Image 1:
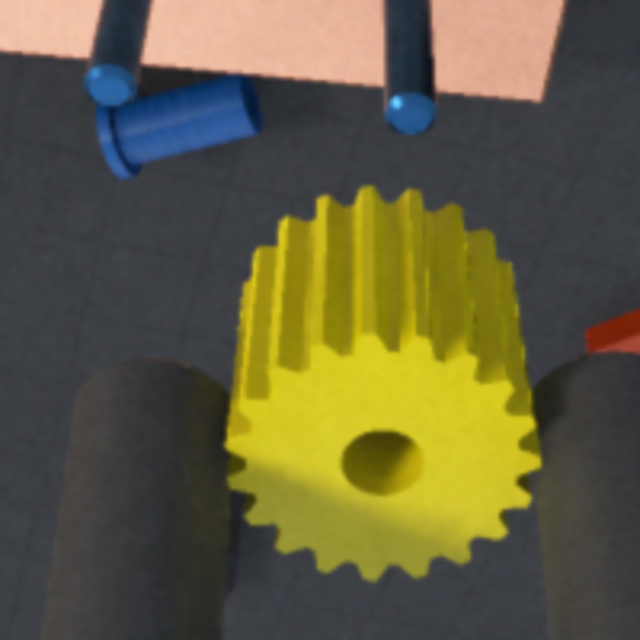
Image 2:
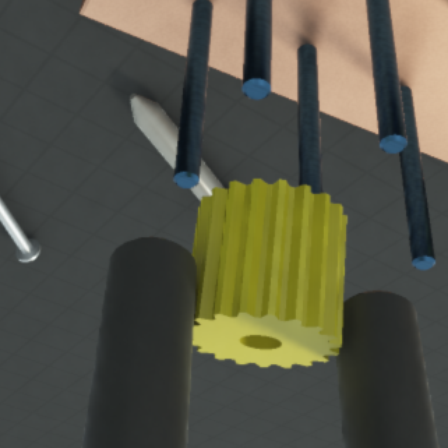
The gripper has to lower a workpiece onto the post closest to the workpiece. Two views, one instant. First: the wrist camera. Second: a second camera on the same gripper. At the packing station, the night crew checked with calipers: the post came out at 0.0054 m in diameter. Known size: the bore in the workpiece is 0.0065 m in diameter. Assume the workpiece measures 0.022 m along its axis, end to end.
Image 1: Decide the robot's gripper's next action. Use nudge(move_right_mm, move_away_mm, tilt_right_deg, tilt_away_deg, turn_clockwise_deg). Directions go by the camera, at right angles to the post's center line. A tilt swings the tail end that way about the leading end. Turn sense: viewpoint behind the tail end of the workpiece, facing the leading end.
nudge(3.4, 0.3, 0, 10, 0)
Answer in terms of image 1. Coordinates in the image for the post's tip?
(411, 118)
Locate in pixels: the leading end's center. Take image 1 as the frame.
(379, 304)
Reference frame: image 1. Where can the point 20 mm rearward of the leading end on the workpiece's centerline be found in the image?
(382, 448)
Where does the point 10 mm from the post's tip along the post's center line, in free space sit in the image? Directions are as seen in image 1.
(413, 181)
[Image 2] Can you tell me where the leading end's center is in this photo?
(272, 215)
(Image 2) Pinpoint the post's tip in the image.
(256, 92)
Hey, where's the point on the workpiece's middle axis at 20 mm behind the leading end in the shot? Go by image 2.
(261, 331)
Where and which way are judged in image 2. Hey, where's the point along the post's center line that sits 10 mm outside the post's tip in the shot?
(255, 132)
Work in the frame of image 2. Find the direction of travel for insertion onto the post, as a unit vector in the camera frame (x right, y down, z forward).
[0.03, -0.77, 0.64]
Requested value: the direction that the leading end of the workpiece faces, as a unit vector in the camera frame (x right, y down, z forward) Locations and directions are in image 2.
[0.10, -0.86, 0.50]
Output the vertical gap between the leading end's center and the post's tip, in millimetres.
27.2 mm
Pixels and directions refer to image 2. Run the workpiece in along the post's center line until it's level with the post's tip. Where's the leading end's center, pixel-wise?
(273, 97)
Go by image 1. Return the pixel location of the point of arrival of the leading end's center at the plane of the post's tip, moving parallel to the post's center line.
(377, 117)
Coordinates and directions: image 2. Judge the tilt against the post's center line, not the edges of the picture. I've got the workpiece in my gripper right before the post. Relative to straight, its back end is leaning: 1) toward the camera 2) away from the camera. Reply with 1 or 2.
2
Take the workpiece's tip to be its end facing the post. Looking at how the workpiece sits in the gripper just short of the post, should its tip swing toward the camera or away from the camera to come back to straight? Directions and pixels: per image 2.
Its tip should swing 10° away from the camera.
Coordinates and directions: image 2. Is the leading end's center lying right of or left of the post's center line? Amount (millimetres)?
Right, 3.1 mm
